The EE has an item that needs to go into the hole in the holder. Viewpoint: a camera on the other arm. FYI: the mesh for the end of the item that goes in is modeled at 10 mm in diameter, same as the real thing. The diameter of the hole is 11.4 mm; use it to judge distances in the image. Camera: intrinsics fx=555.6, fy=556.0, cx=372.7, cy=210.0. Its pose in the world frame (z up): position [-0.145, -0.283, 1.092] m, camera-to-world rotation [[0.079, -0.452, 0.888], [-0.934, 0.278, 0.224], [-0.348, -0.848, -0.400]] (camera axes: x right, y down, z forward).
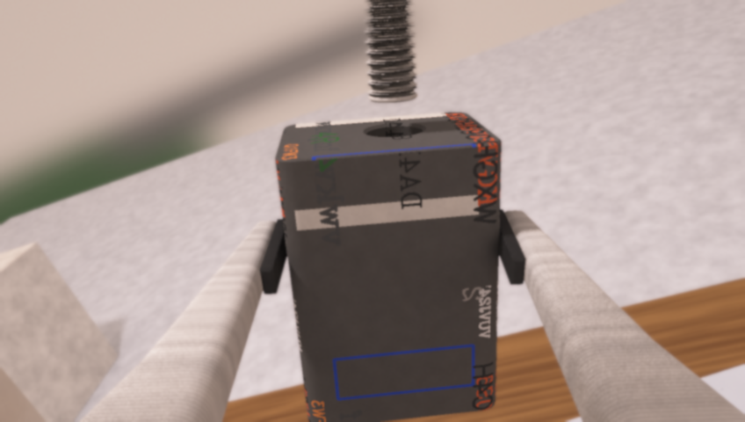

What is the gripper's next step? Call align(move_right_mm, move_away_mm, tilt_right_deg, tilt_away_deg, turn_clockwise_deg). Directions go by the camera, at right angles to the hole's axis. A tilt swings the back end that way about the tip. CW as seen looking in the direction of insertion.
align(0.0, 0.0, 0, 0, 0)
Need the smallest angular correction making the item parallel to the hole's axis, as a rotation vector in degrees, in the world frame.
[0, 0, 0]
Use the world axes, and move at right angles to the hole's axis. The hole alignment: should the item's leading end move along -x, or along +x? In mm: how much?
0.0 mm
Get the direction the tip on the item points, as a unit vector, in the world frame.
[-0.10, 0.28, -0.95]
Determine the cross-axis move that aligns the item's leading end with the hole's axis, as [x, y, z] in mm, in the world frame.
[0.0, 0.0, 0.0]
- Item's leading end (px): (393, 98)
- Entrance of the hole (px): (394, 129)
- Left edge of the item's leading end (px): (368, 100)
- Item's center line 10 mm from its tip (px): (390, 45)
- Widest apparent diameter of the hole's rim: 57 px
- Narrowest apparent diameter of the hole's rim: 13 px
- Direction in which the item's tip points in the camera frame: [0.06, 0.93, 0.36]
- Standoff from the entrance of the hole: 6.1 mm
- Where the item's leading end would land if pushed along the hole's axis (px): (394, 129)
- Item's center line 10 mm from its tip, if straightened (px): (390, 45)
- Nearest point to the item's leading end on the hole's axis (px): (393, 98)
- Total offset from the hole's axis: 0.0 mm
